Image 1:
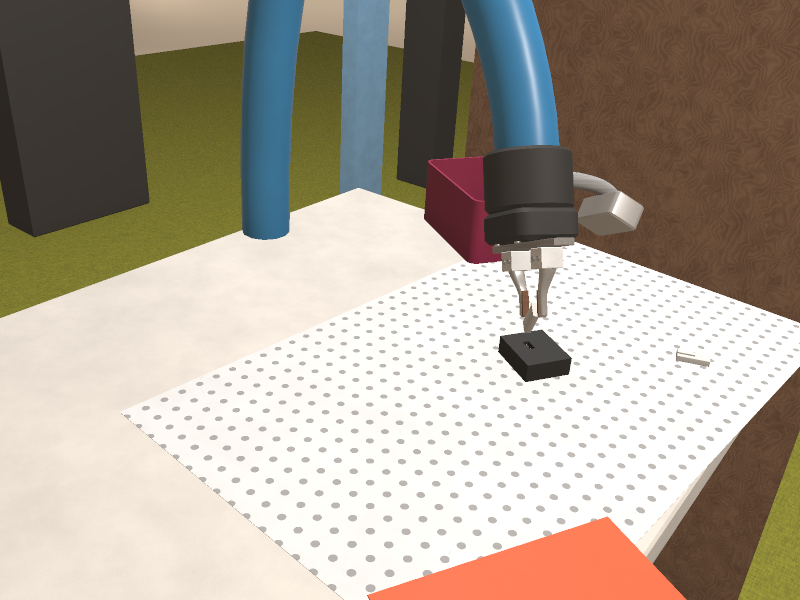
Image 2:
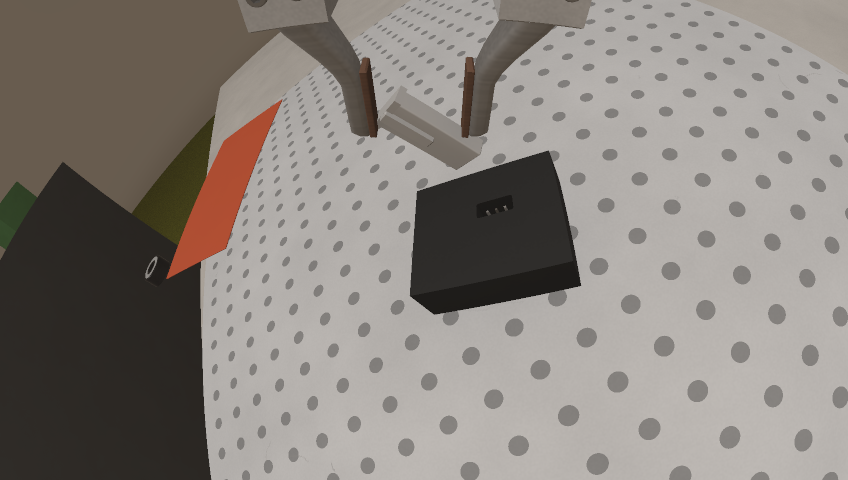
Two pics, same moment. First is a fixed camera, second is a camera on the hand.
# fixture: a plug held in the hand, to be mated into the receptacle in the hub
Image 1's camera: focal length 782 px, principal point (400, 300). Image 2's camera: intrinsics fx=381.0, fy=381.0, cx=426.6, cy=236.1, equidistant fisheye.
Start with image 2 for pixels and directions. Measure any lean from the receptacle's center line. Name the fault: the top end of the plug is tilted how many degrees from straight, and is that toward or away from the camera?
15 degrees away from the camera

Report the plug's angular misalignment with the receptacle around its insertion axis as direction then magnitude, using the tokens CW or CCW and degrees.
CW 15

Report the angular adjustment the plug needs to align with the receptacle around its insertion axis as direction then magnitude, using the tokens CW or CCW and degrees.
CCW 15

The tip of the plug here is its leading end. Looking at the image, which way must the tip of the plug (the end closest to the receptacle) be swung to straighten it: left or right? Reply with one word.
left

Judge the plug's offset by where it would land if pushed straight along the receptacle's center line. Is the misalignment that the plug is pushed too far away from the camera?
Yes

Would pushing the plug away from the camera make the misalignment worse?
Yes

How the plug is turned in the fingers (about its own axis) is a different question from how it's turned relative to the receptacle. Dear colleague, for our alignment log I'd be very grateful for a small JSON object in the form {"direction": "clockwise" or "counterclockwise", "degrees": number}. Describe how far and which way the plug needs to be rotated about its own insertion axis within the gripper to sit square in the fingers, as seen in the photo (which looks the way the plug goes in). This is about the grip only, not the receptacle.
{"direction": "counterclockwise", "degrees": 23}

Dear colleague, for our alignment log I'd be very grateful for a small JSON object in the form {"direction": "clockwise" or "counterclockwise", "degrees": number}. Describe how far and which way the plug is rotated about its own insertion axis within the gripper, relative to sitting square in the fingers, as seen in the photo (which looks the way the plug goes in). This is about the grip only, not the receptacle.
{"direction": "clockwise", "degrees": 23}
